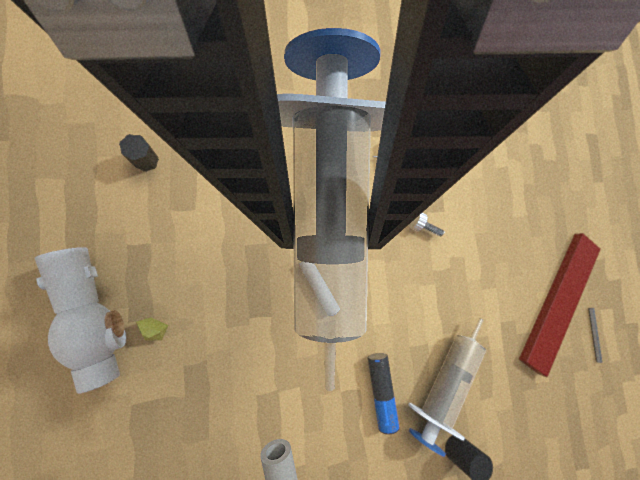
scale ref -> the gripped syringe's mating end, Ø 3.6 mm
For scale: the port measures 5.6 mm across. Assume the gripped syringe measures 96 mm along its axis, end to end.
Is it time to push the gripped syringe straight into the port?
Not yet. Tilt the gripped syringe's rear end 10 degrees left, pivoting on its tip. Move the gripped syringe 18.8 mm left and 6.5 mm closer to the camera. Then guide it straight in.

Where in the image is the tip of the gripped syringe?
(329, 388)

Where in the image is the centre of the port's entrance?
(275, 451)

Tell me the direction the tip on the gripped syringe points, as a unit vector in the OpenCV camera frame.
[0.00, 0.99, 0.11]

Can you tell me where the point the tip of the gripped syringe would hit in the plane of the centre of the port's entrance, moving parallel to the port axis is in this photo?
(334, 416)

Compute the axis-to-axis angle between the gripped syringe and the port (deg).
10
